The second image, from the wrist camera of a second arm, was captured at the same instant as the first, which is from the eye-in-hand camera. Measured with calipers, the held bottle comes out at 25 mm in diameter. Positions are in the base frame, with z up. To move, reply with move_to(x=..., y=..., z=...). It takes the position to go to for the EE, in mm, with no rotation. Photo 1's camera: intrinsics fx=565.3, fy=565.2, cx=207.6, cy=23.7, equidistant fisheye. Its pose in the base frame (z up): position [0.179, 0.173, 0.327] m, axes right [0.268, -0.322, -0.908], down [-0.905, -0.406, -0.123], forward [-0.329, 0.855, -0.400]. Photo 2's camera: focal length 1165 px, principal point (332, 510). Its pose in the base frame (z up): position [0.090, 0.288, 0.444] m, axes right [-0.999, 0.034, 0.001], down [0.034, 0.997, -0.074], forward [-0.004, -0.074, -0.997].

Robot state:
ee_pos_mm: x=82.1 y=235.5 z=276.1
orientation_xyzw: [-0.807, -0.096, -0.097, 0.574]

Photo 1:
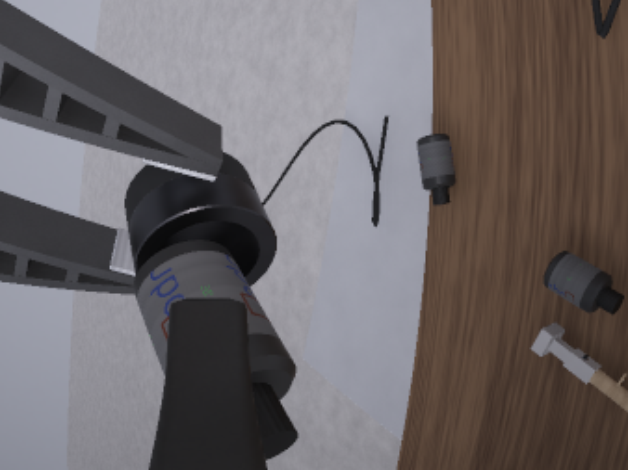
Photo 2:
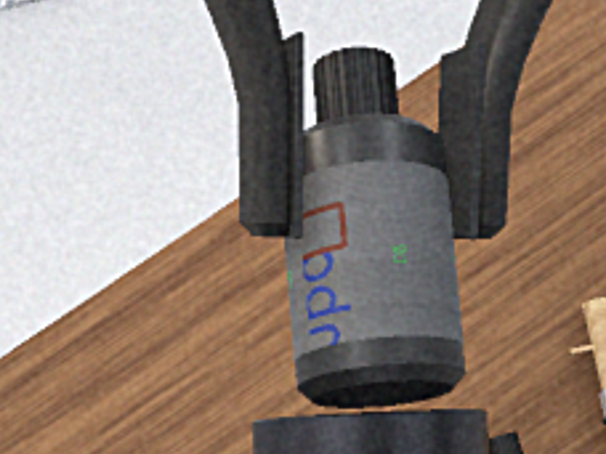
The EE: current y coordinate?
235.5
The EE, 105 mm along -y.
move_to(x=82.1, y=130.5, z=276.1)
